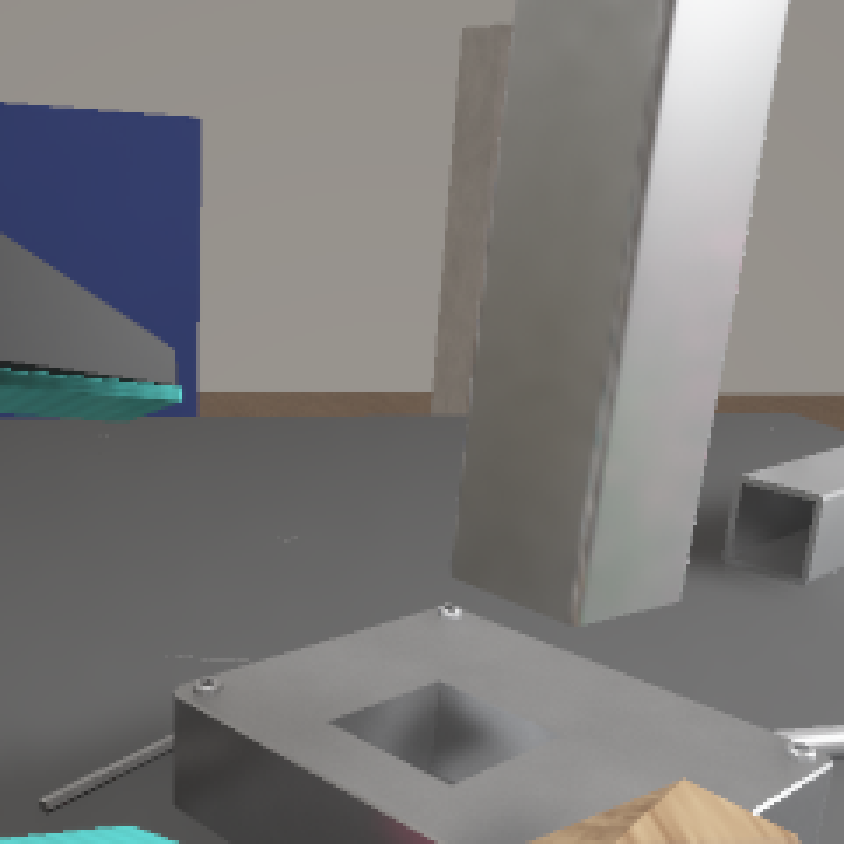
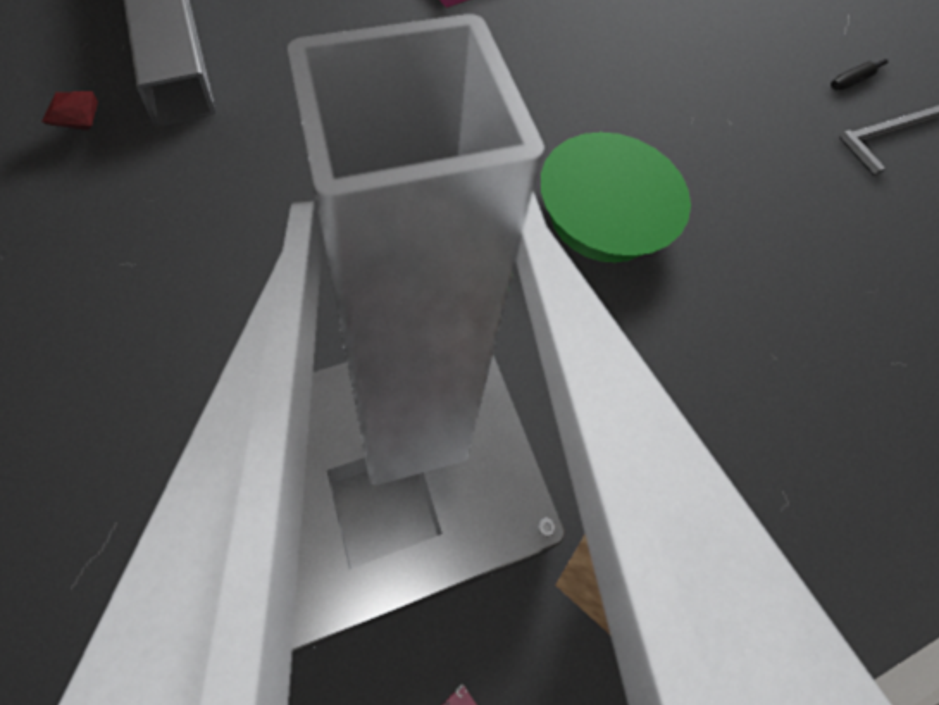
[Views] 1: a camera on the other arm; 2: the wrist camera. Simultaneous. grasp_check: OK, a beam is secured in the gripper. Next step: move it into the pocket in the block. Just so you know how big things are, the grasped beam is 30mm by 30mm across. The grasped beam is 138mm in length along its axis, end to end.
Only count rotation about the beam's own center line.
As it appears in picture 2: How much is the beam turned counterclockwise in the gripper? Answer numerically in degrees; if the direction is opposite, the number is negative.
9.6
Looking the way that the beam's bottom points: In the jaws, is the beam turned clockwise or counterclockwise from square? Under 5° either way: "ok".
Counterclockwise
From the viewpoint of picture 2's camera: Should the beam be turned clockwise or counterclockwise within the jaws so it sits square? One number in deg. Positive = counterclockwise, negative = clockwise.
-9.6
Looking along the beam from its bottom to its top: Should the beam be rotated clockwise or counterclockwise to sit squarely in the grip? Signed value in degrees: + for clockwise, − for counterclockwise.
-9.6
